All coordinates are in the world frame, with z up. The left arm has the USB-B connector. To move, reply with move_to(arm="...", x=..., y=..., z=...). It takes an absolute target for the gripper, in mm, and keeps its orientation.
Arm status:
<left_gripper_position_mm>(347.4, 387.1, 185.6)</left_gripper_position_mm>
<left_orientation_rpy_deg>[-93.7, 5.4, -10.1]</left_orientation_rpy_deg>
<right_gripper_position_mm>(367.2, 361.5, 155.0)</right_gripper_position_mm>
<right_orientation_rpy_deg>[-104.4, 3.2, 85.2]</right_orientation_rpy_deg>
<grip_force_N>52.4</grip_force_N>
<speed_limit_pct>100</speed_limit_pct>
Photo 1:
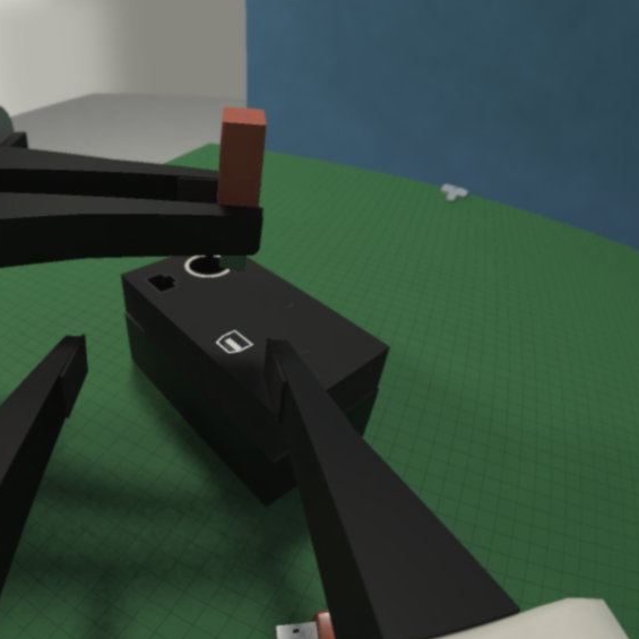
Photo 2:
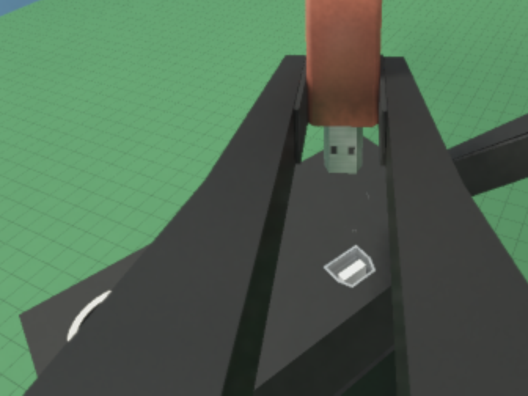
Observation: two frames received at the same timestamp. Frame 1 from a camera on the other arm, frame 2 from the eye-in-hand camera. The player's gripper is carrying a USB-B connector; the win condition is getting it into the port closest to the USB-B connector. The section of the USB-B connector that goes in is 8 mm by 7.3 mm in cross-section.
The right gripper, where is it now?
(367.2, 361.5, 155.0)

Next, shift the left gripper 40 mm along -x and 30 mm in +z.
move_to(arm="left", x=307.4, y=387.1, z=215.6)

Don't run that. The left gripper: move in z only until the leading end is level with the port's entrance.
move_to(arm="left", x=347.4, y=387.1, z=154.9)
